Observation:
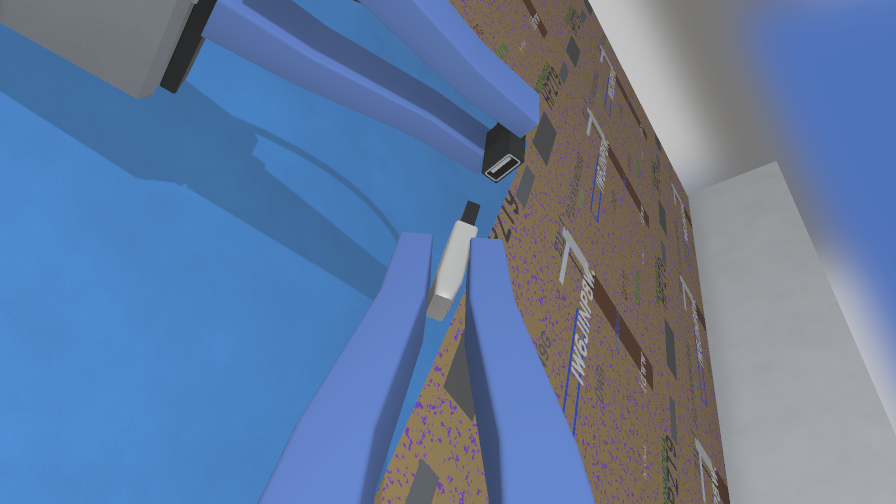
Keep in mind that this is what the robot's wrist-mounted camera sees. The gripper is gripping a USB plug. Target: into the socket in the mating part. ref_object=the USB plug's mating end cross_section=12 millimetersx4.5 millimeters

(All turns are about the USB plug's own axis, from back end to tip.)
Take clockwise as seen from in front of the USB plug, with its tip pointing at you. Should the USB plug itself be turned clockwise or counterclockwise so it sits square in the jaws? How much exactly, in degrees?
clockwise, 13.6 degrees
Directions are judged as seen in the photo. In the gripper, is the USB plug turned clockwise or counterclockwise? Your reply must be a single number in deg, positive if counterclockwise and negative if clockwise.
-13.6
